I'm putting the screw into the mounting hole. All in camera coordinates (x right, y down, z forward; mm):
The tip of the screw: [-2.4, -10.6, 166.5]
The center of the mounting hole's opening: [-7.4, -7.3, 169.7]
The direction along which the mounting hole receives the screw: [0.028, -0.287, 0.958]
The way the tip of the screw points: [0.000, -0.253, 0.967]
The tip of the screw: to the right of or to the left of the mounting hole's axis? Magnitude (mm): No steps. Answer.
5.1 mm right

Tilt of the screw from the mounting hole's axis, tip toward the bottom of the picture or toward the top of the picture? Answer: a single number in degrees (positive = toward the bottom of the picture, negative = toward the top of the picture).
2

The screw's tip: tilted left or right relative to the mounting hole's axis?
Left

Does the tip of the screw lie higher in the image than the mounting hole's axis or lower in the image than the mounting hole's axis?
Higher
